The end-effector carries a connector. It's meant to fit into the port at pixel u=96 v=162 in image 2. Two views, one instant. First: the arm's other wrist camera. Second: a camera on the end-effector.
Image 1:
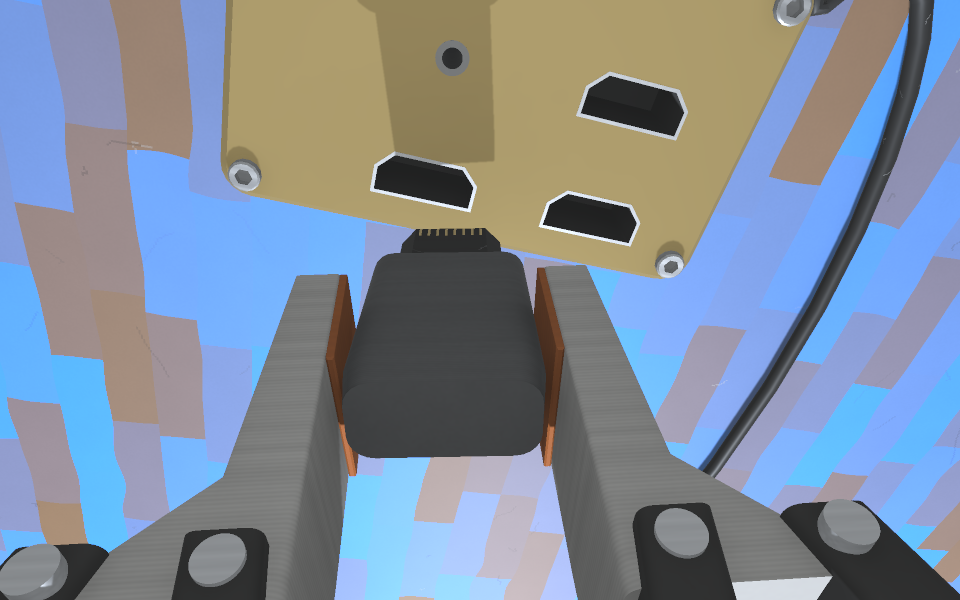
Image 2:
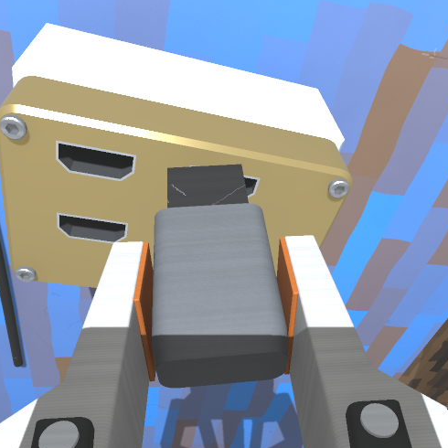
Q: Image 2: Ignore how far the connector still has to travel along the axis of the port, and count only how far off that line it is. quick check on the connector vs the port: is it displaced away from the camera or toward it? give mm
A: toward the camera, 7.6 mm
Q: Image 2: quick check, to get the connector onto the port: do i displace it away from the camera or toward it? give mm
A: away from the camera, 7.6 mm
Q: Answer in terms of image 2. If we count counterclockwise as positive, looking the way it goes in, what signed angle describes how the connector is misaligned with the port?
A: 14.4°
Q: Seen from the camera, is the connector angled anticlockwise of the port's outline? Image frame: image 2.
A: Yes
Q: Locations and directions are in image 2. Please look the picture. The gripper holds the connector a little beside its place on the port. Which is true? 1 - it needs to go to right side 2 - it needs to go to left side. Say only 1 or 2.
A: 2
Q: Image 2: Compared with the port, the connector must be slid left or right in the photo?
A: Left
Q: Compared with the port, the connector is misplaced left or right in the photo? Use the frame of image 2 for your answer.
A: Right
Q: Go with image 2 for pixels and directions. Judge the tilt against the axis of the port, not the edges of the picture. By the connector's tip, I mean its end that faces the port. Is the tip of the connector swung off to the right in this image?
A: No.
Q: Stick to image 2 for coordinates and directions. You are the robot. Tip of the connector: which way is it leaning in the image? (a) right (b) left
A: b
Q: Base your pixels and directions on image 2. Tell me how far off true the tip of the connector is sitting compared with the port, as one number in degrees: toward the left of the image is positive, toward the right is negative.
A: 2.7°
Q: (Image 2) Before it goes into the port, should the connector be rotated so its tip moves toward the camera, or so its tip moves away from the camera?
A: It should be rotated so its tip moves away from the camera.
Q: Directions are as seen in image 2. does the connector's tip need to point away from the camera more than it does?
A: yes
